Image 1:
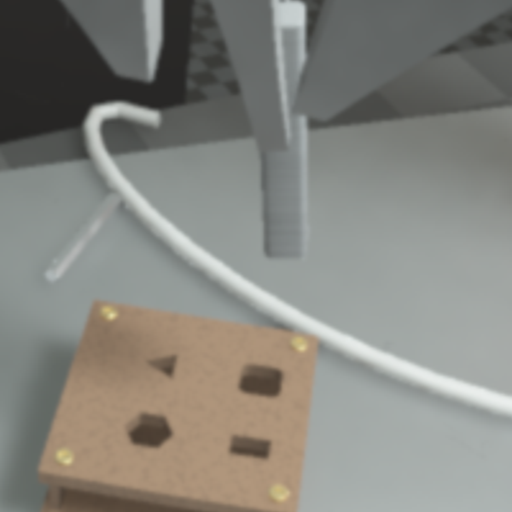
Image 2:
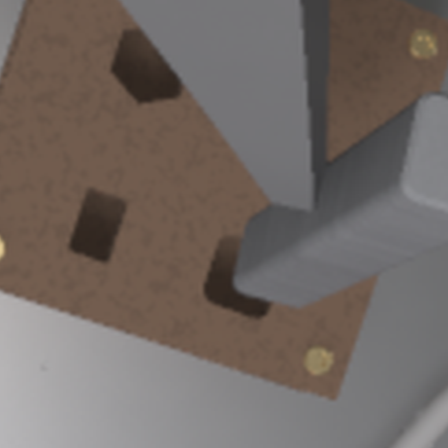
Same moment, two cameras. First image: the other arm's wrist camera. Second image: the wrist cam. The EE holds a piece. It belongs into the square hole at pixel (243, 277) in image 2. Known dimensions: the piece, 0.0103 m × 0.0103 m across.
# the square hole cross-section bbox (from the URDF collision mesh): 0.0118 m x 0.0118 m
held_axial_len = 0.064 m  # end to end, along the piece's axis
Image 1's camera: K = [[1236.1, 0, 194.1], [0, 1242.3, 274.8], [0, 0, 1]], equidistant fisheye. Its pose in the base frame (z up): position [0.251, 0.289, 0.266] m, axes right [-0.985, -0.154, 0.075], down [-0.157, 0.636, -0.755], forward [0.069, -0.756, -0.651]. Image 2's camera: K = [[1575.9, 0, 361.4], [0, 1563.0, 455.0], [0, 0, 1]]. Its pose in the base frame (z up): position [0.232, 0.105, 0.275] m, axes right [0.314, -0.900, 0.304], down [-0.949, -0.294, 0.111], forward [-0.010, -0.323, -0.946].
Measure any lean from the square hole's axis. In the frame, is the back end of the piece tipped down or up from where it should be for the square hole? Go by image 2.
up
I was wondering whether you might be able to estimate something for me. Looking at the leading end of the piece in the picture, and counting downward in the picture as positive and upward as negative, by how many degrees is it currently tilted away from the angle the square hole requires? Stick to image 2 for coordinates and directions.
+8°
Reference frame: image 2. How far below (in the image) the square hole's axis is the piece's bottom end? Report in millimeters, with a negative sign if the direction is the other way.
-2.0
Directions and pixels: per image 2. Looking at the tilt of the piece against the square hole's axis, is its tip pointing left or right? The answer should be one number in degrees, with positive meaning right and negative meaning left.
-1
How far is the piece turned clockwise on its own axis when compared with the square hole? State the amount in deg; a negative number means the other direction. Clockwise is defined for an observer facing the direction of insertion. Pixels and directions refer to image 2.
-4
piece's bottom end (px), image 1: (286, 245)
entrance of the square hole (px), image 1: (260, 380)
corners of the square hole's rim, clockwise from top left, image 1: (242, 362), (284, 369), (279, 399), (237, 392)
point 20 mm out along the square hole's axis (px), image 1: (269, 327)
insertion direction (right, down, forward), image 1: [-0.07, 0.76, 0.65]
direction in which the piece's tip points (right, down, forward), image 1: [0.07, 0.75, 0.66]
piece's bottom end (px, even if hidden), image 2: (276, 262)
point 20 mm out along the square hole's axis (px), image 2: (274, 277)
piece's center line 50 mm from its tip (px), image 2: (410, 186)
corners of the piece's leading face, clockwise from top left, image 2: (250, 217), (318, 237), (303, 306), (234, 288)
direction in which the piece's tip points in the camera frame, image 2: [-0.31, 0.03, 0.95]
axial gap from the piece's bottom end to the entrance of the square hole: 55.6 mm
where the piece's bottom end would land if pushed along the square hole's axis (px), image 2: (189, 264)
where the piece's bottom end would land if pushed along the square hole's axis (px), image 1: (260, 404)
